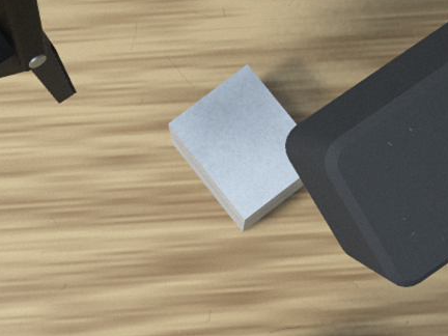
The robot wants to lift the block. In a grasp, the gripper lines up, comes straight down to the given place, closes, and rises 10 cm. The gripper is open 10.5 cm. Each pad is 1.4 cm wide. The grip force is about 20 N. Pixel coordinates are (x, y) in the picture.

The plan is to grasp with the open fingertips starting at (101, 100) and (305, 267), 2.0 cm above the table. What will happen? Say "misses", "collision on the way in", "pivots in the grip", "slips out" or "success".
slips out
